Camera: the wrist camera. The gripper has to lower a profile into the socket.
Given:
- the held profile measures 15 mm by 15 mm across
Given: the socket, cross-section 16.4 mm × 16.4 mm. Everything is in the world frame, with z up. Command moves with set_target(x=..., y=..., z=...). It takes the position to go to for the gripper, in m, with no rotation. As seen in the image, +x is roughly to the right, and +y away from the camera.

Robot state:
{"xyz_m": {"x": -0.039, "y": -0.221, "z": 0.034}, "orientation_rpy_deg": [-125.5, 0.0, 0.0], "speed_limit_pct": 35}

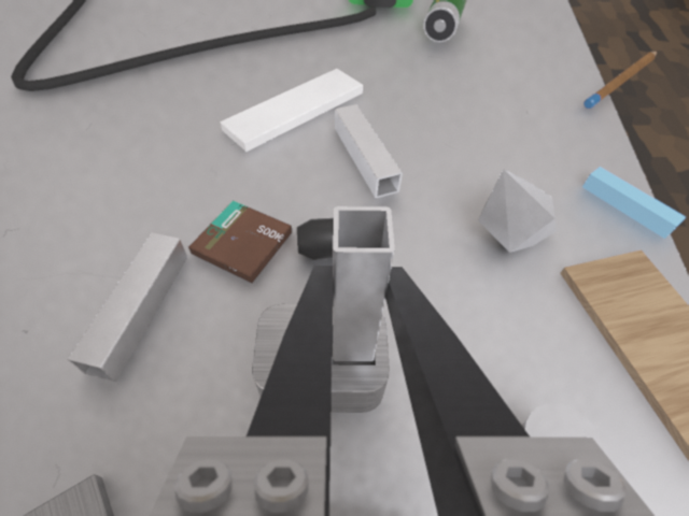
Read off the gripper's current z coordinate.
0.034
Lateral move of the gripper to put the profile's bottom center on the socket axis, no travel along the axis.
set_target(x=-0.039, y=-0.221, z=0.034)
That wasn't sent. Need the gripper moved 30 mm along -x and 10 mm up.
set_target(x=-0.069, y=-0.221, z=0.044)
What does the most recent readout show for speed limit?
35%
